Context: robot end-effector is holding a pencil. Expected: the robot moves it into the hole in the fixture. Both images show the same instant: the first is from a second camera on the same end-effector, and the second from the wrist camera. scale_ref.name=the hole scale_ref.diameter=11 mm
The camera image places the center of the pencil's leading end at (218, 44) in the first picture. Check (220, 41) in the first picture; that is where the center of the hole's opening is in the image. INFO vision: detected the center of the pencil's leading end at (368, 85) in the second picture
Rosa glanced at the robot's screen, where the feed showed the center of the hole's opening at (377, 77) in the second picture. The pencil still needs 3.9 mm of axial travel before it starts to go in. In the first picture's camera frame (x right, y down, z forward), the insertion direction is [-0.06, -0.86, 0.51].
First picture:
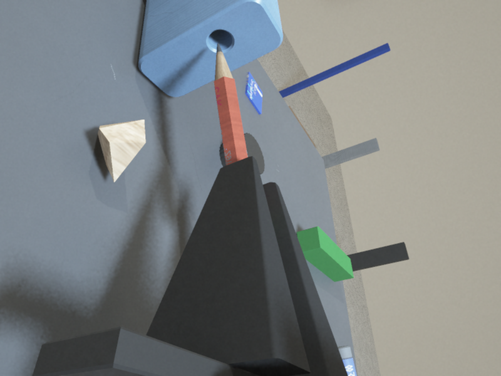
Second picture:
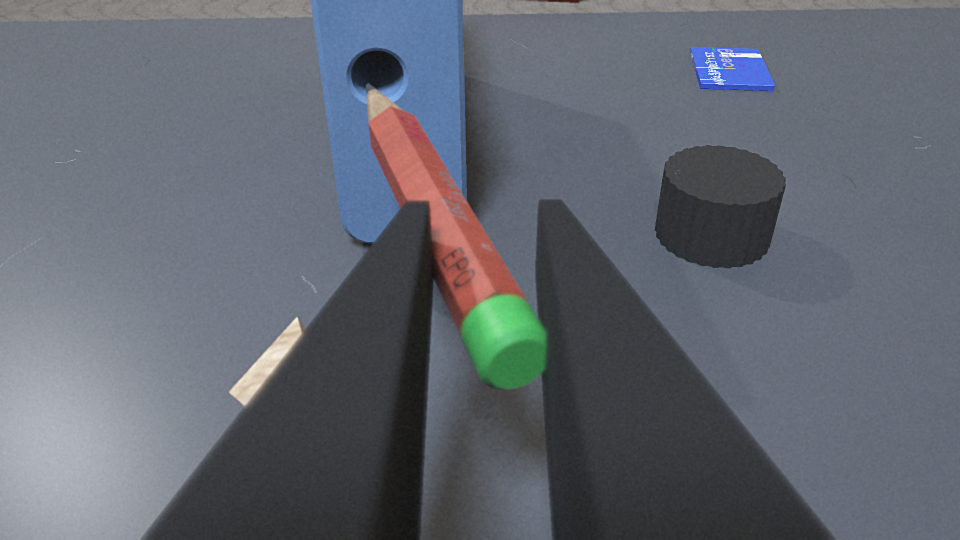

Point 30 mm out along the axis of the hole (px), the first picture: (221, 89)
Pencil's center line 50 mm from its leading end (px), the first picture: (234, 144)
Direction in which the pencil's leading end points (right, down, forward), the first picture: [-0.16, -0.93, 0.34]
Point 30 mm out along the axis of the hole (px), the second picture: (380, 145)
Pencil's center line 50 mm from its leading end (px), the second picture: (436, 211)
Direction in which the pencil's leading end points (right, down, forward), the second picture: [-0.32, -0.57, 0.76]
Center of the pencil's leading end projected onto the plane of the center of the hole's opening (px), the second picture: (368, 78)
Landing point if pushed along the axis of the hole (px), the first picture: (217, 38)
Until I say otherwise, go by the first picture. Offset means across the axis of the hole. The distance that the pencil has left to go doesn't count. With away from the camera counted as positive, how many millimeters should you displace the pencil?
2 mm
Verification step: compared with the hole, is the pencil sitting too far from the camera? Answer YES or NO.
NO
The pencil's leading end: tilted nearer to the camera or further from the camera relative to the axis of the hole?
Nearer
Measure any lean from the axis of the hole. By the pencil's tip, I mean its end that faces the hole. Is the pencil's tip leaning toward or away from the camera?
It's leaning toward the camera.
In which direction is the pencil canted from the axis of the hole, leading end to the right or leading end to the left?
Left
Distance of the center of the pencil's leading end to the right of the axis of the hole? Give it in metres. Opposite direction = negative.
-0.001
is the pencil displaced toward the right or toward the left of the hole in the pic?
toward the left
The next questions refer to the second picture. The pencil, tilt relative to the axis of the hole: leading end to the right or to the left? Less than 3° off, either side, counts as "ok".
Left
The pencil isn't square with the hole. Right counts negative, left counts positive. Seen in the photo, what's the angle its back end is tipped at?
-12°
